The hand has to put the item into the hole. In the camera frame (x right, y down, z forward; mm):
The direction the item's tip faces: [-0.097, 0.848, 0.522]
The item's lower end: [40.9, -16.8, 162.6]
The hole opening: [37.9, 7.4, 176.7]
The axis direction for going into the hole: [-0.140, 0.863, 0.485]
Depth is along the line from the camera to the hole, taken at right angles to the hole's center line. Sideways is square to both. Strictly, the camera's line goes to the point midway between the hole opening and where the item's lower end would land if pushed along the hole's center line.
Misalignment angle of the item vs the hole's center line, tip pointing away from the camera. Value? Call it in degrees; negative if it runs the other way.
3

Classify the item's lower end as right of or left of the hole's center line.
left

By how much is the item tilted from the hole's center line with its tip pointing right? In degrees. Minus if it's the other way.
2

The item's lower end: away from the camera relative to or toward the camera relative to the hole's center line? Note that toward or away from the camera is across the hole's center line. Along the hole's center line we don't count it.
toward
